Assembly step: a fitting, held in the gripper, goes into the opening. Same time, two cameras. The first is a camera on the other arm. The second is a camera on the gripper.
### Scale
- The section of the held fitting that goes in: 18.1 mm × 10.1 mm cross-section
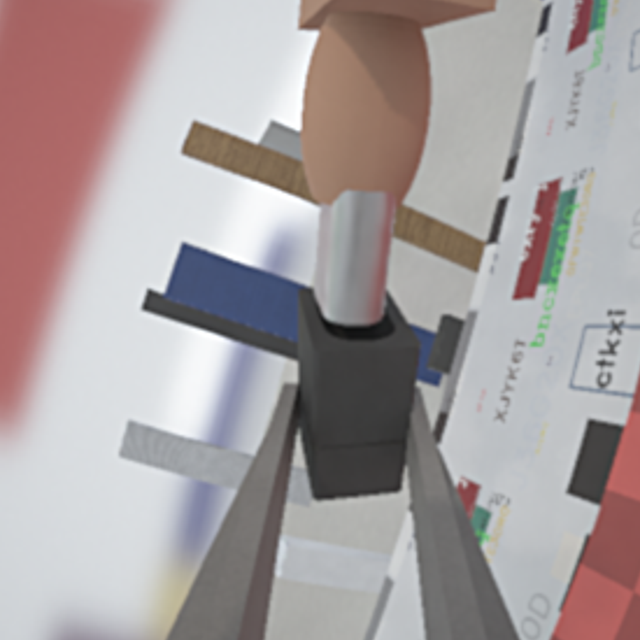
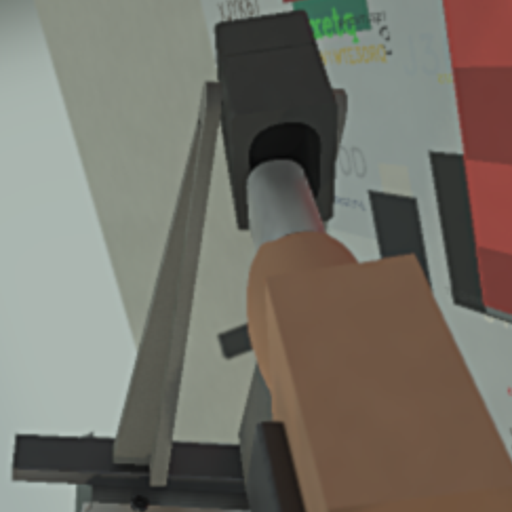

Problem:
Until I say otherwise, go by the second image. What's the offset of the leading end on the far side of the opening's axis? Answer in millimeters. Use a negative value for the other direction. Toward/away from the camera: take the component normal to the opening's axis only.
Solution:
3.2

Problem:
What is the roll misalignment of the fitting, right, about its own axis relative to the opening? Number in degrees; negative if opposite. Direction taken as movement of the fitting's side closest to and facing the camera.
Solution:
-1

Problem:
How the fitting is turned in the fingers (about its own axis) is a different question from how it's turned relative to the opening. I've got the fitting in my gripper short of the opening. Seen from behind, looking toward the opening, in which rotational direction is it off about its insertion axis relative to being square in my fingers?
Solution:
Counter-clockwise

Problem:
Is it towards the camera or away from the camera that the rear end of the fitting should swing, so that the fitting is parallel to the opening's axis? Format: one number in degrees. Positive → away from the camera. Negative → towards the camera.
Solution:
3

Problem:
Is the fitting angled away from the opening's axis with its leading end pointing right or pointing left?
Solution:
left

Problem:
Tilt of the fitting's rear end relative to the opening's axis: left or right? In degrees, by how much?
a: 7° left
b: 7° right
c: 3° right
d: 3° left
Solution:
c
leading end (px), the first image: (346, 304)
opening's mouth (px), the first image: (354, 314)
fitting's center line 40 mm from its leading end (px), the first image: (368, 67)
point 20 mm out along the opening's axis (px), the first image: (360, 207)
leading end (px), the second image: (275, 200)
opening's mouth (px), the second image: (284, 170)
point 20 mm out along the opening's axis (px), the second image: (302, 243)
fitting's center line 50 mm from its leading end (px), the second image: (340, 405)
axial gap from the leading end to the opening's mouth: 3.6 mm
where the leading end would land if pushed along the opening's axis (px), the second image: (272, 188)
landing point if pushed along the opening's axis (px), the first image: (346, 323)

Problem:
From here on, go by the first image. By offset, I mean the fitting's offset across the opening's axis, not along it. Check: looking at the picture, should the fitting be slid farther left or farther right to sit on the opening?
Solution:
Farther right

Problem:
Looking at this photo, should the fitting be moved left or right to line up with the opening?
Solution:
It should be moved right.

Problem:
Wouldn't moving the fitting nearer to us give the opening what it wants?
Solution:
No

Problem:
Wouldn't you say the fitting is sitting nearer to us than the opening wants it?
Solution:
Yes
